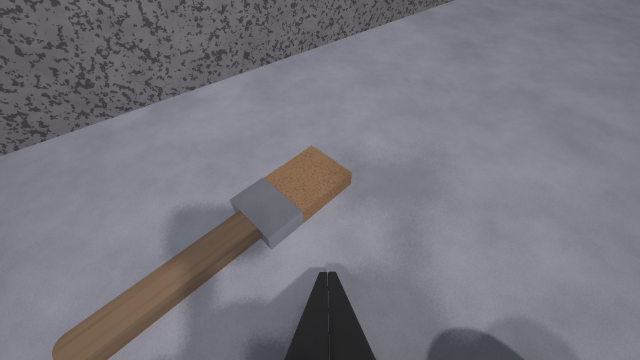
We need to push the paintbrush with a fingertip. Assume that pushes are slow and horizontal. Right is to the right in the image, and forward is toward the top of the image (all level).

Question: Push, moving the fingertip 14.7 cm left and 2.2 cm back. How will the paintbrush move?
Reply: It slides, and turns clockwise by about 15° (seen from above).

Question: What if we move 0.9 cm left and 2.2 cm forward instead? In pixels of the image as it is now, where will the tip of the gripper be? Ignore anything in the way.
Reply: (312, 245)

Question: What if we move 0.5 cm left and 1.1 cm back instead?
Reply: (317, 307)

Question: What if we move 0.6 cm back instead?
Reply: (328, 297)

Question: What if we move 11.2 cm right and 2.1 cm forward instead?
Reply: (530, 245)

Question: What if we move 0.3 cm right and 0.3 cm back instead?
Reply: (333, 290)
